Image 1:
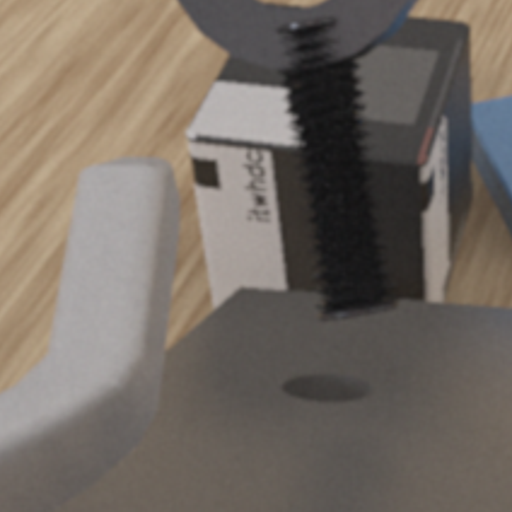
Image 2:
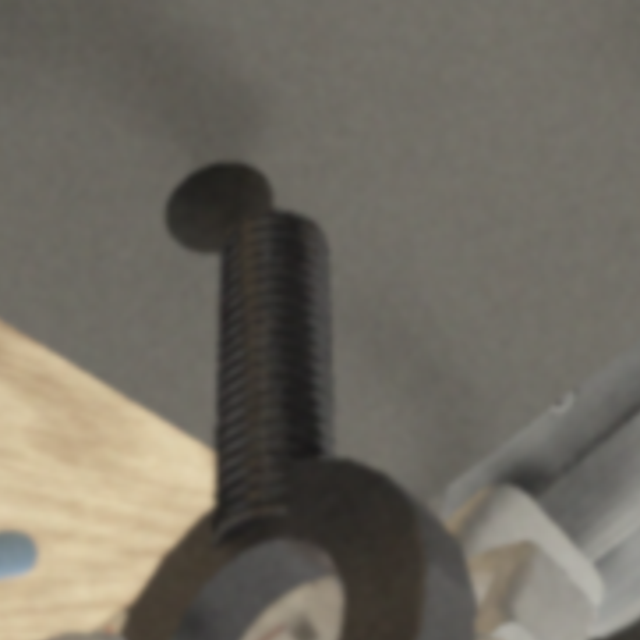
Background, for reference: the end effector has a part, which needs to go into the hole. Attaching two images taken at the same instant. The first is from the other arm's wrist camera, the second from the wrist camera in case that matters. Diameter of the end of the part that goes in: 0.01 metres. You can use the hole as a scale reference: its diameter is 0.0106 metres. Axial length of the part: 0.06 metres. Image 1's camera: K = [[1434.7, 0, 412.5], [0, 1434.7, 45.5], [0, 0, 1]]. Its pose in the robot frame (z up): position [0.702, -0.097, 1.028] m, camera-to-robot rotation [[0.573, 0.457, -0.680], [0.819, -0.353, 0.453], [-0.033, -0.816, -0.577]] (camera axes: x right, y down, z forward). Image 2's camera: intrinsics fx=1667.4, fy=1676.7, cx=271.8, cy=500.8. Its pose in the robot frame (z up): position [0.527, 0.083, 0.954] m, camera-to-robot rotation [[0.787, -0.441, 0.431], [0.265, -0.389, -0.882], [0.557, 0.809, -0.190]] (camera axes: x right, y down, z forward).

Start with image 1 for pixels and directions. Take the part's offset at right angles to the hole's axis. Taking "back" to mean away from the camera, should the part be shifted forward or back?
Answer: back

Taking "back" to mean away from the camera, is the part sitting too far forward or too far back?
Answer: too far forward

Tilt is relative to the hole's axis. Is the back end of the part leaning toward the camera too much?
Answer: No

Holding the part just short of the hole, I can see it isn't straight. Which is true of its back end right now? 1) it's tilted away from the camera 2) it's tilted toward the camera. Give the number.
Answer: 1
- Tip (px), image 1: (359, 313)
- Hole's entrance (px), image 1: (327, 387)
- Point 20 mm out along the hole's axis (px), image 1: (334, 216)
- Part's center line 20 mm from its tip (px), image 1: (331, 140)
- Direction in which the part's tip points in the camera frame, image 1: [0.17, 0.98, -0.10]
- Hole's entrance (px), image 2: (219, 208)
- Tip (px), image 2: (274, 248)
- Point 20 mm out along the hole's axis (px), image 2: (277, 351)
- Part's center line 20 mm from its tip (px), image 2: (274, 415)
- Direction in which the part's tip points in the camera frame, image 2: [0.00, -0.77, 0.63]
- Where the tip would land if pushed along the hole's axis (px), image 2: (248, 187)
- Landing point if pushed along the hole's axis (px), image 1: (355, 391)

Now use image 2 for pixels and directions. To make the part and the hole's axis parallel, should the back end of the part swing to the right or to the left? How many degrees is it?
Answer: 15 degrees right

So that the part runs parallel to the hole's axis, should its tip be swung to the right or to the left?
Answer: Left
